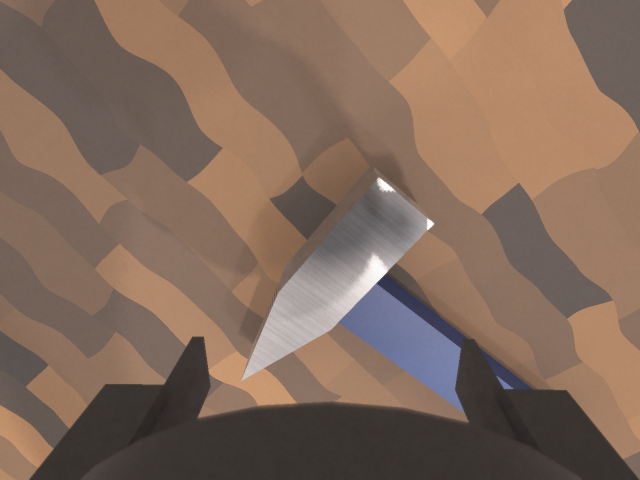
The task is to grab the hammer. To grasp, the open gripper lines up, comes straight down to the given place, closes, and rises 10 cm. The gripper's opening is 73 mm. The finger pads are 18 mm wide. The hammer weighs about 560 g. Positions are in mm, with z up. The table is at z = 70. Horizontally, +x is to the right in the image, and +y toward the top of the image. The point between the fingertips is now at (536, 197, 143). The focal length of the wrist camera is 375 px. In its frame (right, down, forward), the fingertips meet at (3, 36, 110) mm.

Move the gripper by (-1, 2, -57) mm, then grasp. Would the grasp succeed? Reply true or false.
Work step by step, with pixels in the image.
Open fingertips: (246, 272) and (414, 272)
Their height above the table: 16 mm
Way in: clear.
The fingers overlap it by 12 mm from their tips.
Width at the pads: 49 mm
Once gripped, the pads press on it about 30° from head-on.
Weight: about 560 g
Center of mass: (344, 278), 5 mm horizontally from the middle of where it's gripped
The pads can hold that.
Answer: true

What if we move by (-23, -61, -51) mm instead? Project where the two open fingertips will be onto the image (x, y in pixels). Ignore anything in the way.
(207, 394) and (359, 396)

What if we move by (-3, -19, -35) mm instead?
(232, 341) and (415, 343)

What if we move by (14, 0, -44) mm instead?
(275, 290) and (457, 291)

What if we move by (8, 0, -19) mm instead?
(248, 324) and (463, 326)

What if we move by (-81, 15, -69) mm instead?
(76, 233) and (233, 233)

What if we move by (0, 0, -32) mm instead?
(234, 305) and (430, 306)
